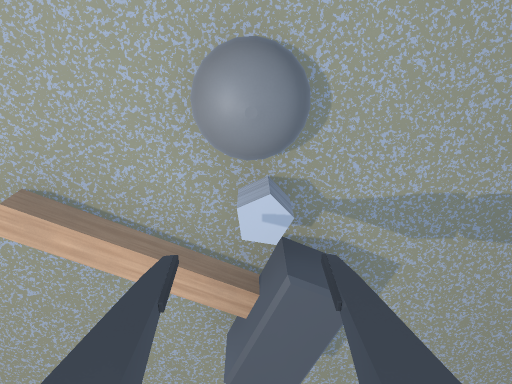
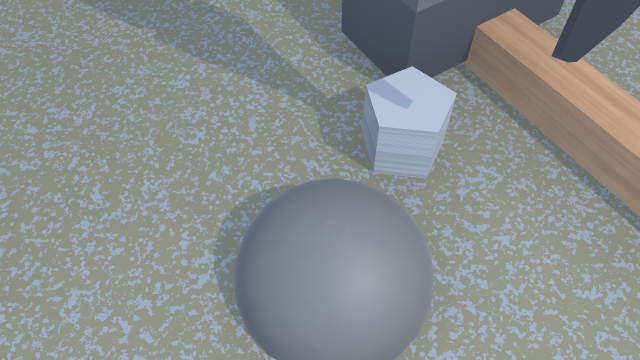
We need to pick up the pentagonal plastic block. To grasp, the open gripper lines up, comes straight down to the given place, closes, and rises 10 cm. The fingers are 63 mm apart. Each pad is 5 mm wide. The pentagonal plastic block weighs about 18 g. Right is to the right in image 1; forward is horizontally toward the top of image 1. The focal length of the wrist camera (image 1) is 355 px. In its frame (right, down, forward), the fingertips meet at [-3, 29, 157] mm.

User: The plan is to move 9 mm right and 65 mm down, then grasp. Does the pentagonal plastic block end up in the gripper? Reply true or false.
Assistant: true
